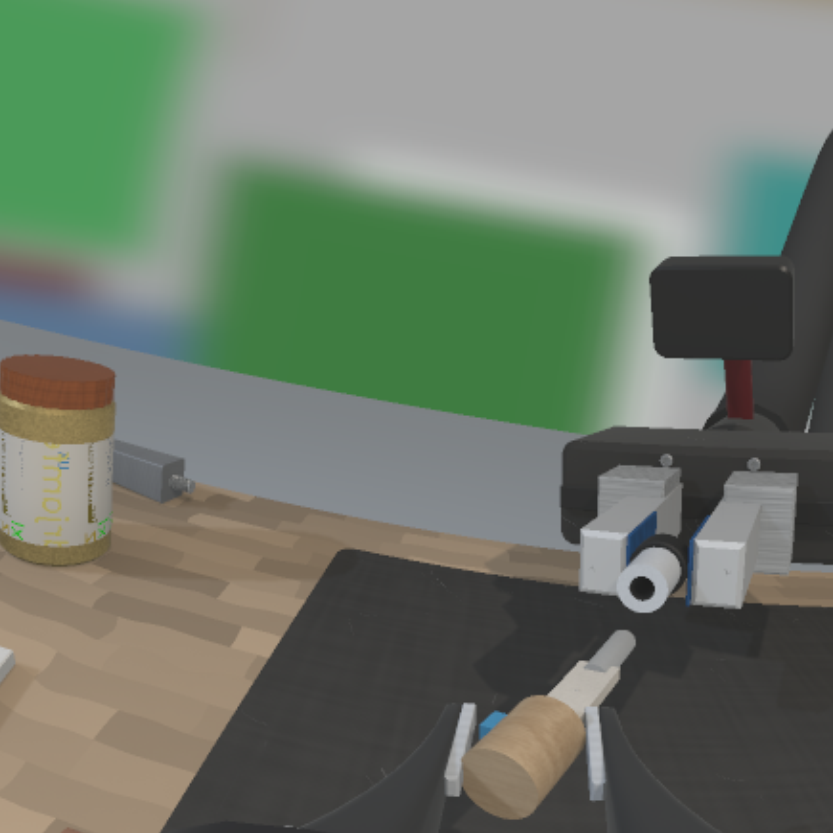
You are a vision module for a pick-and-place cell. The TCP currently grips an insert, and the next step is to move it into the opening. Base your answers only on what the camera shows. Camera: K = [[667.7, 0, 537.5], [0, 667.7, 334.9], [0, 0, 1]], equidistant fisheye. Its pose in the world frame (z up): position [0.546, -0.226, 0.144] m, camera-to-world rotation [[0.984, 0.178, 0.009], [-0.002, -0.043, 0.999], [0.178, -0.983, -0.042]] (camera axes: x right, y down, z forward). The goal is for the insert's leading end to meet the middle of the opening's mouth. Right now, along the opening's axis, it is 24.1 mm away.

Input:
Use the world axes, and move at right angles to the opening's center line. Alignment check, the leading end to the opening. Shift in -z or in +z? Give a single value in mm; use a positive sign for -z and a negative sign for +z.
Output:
-2.7
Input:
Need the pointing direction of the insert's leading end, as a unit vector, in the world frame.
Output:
[0.44, 0.90, 0.05]
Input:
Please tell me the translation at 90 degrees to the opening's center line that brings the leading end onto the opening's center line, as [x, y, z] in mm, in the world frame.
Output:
[-3.0, 1.3, 2.7]
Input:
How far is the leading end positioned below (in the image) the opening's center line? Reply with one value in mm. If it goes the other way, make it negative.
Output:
+3.3
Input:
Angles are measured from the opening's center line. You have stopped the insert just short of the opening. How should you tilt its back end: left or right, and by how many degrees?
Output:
Right, 2.6°
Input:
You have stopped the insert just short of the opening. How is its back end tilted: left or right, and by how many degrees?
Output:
Left, 2.6°
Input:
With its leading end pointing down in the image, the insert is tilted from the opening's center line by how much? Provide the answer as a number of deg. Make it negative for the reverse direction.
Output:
-2.2
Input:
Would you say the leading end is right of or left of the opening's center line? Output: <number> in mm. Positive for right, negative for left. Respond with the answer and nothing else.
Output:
+2.7
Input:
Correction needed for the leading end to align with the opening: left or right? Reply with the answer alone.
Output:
left
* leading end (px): x=624, y=640
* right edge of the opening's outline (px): x=654, y=589
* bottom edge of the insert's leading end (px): x=623, y=651
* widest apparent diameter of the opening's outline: 25 px
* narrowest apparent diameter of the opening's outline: 22 px
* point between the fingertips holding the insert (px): x=530, y=714
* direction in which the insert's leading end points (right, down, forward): [0.44, -0.01, 0.90]
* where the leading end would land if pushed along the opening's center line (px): x=652, y=602
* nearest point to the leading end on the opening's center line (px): x=612, y=624
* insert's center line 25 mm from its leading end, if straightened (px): x=583, y=692
